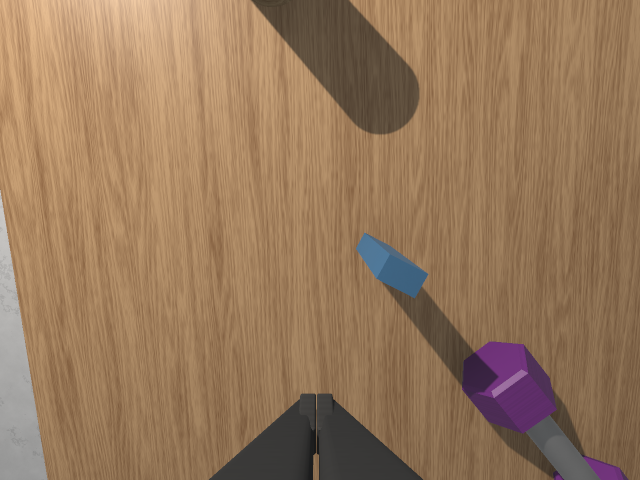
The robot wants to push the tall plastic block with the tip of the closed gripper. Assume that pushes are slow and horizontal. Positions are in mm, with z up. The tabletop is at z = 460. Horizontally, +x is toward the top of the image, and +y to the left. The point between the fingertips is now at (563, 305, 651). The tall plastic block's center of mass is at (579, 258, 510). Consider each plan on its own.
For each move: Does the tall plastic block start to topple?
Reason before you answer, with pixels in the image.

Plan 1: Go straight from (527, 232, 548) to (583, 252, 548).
Center of mass: (384, 258)
Path: (437, 353) to (407, 263)
The push is 88 mm up, and the edge of the base is 14 mm past the center of mass.
Tipping takes table friction over about 0.2, and most tables have more.
Answer: Yes.

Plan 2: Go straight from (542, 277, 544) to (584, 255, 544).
Center of mass: (384, 258)
Path: (363, 327) to (400, 261)
The push is 84 mm up, and the edge of the base is 8 mm past the center of mass.
Tipping takes table friction over about 0.1, and most tables have more.
Answer: Yes.
